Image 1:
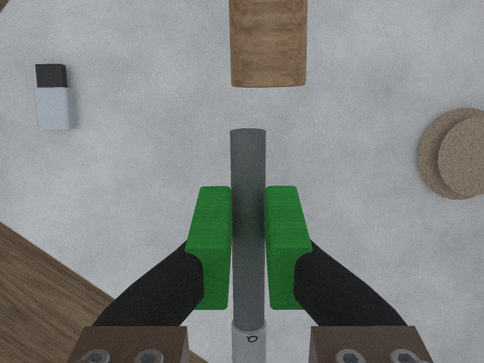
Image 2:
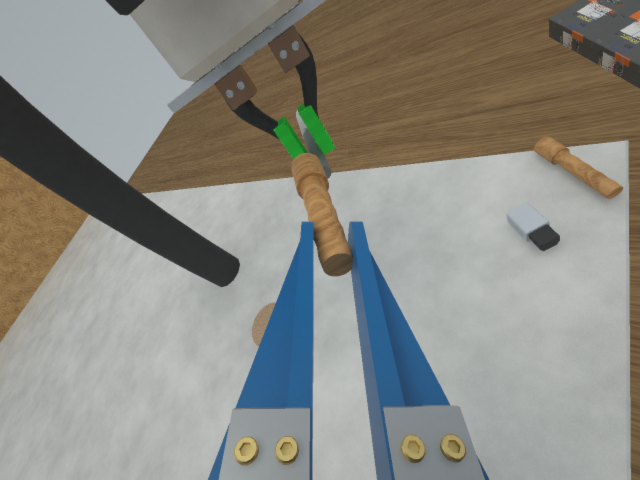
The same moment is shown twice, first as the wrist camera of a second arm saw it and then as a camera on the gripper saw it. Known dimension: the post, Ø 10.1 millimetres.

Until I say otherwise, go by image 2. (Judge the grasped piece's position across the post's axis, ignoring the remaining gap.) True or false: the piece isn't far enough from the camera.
True
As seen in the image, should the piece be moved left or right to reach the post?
Right
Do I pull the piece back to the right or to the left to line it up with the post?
right
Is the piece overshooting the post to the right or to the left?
left
